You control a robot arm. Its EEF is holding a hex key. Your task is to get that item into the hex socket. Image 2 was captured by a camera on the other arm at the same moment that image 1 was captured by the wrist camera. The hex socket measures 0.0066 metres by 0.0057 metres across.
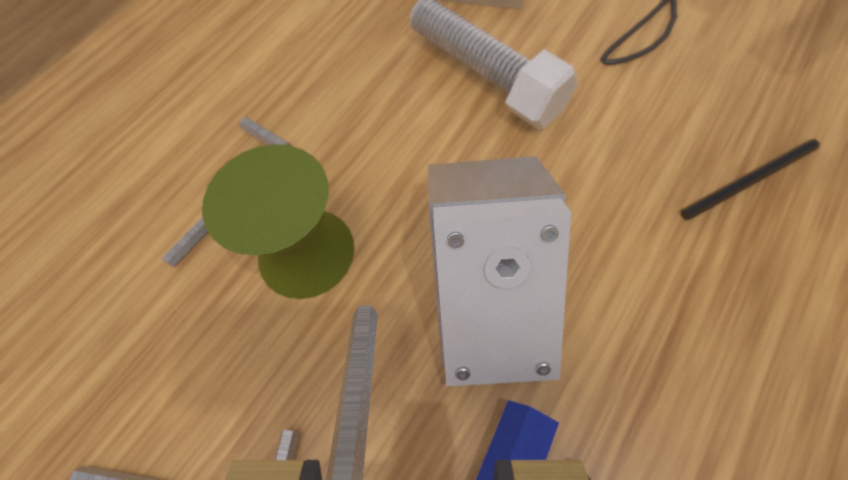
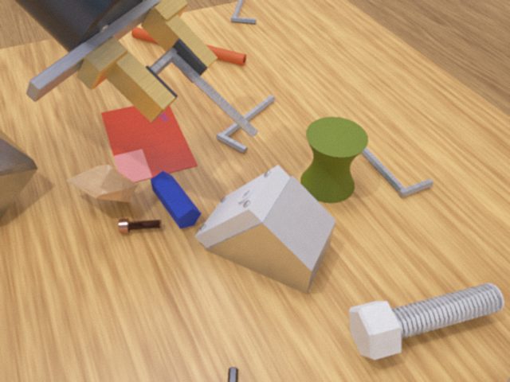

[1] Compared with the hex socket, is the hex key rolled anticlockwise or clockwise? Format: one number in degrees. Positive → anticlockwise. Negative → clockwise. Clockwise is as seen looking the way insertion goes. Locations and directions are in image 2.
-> -5

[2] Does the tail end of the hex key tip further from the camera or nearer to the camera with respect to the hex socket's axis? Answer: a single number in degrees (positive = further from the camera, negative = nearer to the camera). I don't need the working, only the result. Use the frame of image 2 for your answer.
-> 1

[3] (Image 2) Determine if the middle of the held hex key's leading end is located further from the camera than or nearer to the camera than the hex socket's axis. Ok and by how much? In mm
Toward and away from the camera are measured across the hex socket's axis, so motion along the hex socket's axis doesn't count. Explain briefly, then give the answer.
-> Image 2: tip at (255, 134), hex socket at (245, 194)
Image 1: tip at (365, 313), hex socket at (507, 268)
Let g be the gap along the axis, d the offset away from image 2's camera, and s the offset to the right in image 2
s ≈ 28.1 mm
In image 2 it looks 21.0 mm out along the axis: 0.98 g + 0.22 d - 0.01 s = 21.0
In image 1 it looks -36.4 mm across the axis (right is positive): -0.84 d - 0.55 s = -36.4
Solving: g = 16.1 mm, d = 24.9 mm
So: further, 24.9 mm

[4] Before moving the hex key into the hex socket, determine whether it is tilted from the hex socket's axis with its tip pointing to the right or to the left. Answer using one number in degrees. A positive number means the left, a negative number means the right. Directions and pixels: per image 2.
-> -3

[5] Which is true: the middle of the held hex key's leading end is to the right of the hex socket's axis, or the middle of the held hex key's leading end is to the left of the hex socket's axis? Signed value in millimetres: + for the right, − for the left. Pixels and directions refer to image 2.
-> 28.1

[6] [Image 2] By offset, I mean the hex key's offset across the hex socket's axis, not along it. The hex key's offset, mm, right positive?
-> 28.1 mm
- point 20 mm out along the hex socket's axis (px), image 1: (521, 311)
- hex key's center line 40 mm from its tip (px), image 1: (347, 456)
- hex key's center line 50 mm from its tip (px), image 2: (192, 75)
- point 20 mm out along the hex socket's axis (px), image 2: (219, 168)
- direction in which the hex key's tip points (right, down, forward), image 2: [0.72, 0.66, 0.22]
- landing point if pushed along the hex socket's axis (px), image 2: (273, 153)
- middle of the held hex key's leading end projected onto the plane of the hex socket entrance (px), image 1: (372, 278)

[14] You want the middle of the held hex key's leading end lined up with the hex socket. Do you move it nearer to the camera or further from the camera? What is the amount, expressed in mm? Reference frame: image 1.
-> nearer, 0.8 mm

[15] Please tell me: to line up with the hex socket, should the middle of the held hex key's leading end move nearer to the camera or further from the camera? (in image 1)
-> nearer
